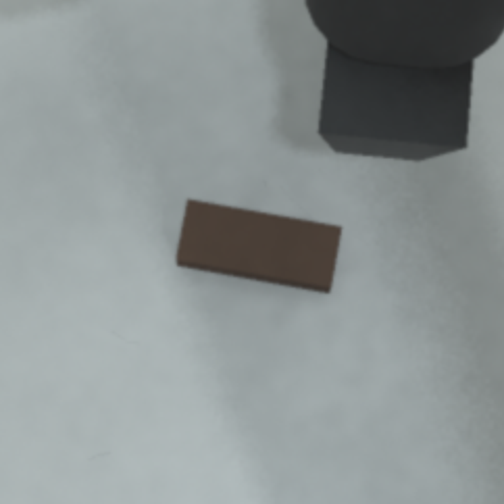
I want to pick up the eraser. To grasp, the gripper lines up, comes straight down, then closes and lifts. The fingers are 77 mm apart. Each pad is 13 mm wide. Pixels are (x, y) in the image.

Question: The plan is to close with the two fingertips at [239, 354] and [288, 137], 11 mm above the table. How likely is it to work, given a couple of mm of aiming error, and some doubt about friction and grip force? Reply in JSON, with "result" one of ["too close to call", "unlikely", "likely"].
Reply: {"result": "too close to call"}
